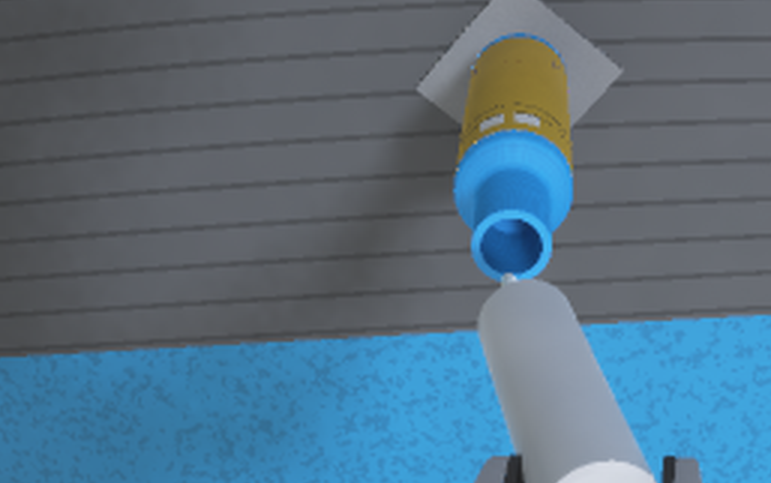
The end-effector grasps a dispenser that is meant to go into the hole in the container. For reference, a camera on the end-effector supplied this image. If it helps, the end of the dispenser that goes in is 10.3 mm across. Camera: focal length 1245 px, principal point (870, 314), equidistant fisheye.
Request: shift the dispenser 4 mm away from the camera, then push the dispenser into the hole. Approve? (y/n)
No. Swing the dispenser's rear end 9 degrees left and 5 degrees away from the camera, pivoting on its leading end. Then make that move, and slide it straight in.
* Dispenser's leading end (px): (508, 277)
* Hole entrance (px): (511, 247)
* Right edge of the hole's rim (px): (542, 248)
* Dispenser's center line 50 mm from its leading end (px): (553, 395)
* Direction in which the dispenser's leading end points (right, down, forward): [-0.40, -0.41, 0.82]
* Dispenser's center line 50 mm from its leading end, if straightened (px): (505, 418)
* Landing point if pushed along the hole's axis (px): (509, 232)
